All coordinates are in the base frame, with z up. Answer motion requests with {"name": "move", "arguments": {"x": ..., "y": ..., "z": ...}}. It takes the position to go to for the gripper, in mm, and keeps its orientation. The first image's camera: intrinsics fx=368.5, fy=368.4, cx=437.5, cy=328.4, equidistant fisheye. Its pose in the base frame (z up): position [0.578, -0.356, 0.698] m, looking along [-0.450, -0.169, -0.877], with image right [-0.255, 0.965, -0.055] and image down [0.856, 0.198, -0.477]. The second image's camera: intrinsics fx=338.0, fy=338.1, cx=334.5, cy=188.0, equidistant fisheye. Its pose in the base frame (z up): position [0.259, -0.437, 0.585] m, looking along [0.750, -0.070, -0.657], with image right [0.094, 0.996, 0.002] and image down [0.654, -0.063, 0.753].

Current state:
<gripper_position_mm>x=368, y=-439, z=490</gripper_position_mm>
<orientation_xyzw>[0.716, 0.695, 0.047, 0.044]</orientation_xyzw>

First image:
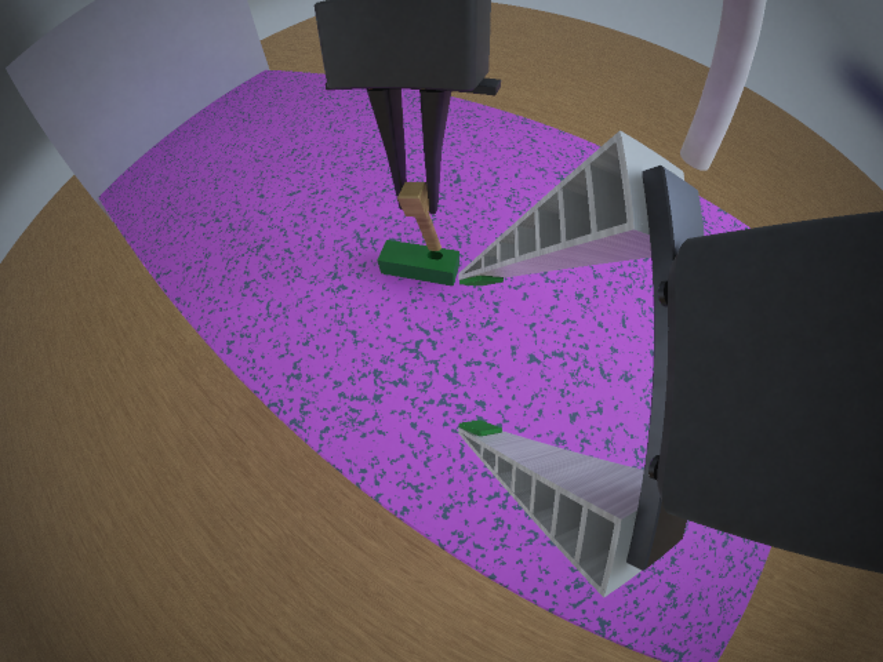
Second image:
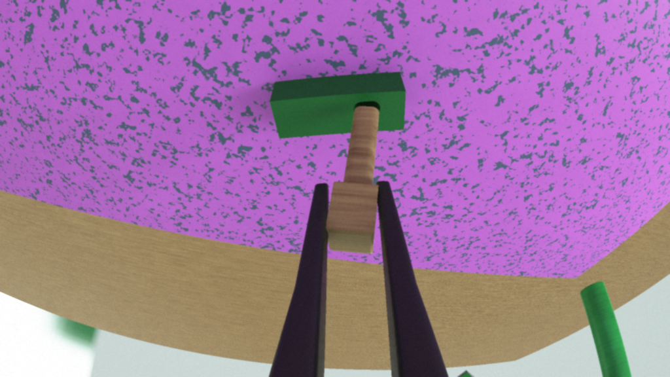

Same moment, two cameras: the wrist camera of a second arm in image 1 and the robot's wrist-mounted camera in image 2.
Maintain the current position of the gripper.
{"name": "move", "arguments": {"x": 368, "y": -439, "z": 490}}
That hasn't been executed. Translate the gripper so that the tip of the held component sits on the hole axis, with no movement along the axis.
{"name": "move", "arguments": {"x": 371, "y": -439, "z": 490}}
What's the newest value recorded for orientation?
[0.716, 0.695, 0.047, 0.044]
